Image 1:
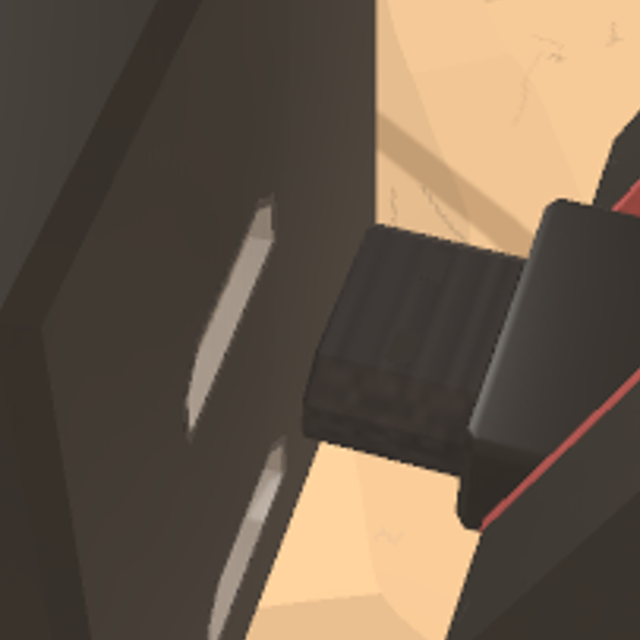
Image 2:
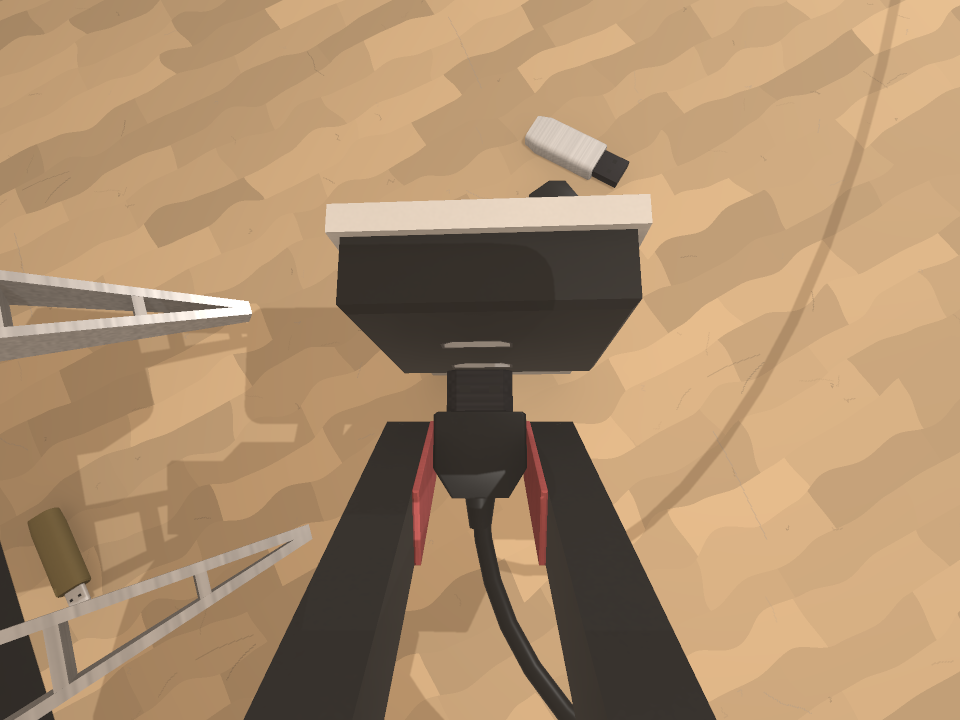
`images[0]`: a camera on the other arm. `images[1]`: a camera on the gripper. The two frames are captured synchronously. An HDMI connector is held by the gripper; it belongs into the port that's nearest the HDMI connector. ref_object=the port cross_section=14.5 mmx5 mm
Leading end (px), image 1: (339, 315)
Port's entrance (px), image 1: (230, 305)
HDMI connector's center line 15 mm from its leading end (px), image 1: (613, 383)
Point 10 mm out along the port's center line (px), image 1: (407, 345)
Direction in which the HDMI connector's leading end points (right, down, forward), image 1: [-0.94, -0.24, 0.25]
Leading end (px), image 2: (479, 370)
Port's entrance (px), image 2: (476, 344)
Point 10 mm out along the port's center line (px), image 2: (476, 389)
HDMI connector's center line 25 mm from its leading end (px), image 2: (480, 490)
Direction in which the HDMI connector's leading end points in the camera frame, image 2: [0.00, -0.98, 0.18]
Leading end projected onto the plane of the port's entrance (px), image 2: (479, 343)
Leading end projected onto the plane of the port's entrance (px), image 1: (234, 291)

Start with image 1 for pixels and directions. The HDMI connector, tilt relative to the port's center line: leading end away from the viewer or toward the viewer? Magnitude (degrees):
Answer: Toward, 1.6 degrees

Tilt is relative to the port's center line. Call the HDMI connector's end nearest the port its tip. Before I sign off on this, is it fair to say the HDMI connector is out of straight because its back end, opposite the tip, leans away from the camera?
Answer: Yes
